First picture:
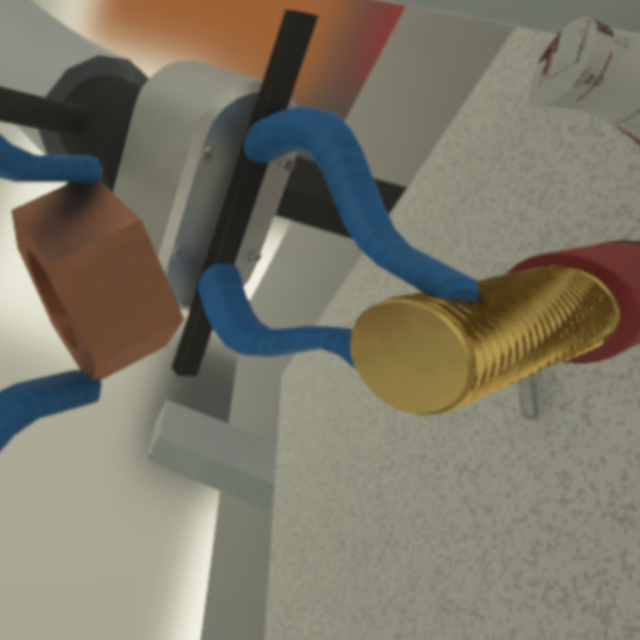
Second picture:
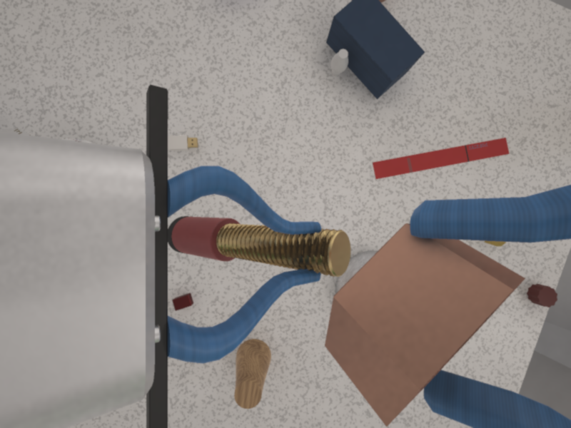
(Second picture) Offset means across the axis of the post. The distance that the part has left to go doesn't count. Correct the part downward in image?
No

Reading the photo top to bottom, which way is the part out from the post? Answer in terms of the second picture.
Toward the bottom

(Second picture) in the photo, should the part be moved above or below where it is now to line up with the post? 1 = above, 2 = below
1

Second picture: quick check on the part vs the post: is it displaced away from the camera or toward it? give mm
toward the camera, 45.5 mm

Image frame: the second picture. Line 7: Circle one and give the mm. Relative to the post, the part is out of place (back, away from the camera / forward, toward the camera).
Forward, toward the camera, 45.5 mm

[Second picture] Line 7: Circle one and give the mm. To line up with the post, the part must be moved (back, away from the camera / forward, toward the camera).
Back, away from the camera, 45.5 mm

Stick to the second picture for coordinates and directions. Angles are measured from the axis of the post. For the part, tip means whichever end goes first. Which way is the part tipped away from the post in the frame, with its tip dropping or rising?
rising

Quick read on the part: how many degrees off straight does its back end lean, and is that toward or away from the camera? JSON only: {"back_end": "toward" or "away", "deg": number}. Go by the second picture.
{"back_end": "toward", "deg": 4.1}

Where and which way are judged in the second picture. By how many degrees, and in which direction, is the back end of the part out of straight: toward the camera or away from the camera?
4.1°, toward the camera

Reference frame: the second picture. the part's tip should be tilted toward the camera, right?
yes
